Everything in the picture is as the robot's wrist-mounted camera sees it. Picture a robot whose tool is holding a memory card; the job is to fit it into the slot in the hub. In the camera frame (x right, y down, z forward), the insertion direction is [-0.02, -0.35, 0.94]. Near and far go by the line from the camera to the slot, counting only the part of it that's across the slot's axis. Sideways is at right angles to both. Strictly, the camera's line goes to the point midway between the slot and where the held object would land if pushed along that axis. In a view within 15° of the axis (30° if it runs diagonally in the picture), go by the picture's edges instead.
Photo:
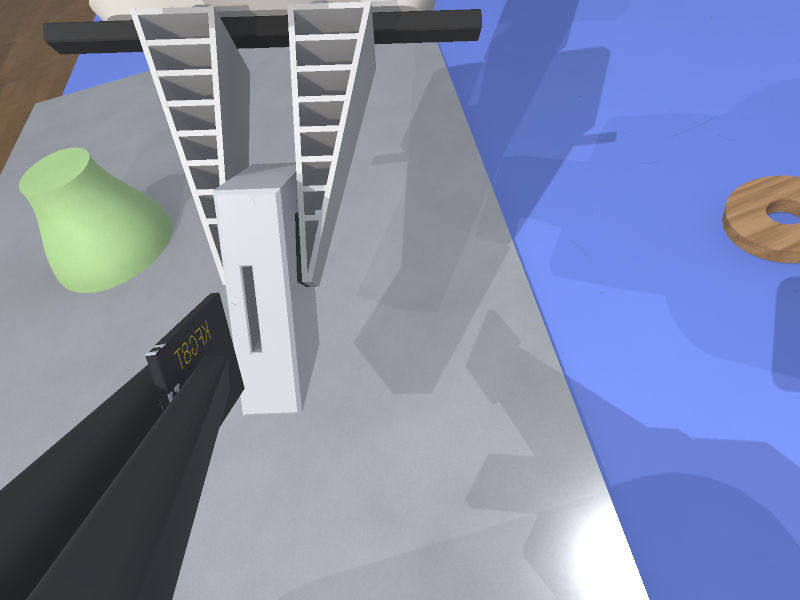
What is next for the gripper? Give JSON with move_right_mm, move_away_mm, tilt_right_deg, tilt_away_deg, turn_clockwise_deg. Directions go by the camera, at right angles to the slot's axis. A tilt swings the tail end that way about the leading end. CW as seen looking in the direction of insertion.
{"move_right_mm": 1.2, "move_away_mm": 1.7, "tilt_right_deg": 4, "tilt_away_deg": -3, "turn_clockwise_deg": 7}
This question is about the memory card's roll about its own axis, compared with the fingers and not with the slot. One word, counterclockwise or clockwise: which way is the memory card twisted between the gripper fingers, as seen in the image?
counterclockwise
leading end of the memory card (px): (228, 341)
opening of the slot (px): (251, 311)
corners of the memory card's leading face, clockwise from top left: (210, 293), (219, 291), (245, 388), (236, 388)
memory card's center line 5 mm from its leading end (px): (220, 351)
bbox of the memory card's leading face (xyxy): [210, 291, 245, 388]
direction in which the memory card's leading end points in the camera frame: [0.08, -0.35, 0.93]
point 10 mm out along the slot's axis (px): (243, 325)
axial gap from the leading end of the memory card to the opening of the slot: 25.2 mm
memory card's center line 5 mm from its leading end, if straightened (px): (222, 350)
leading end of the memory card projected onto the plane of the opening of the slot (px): (250, 303)
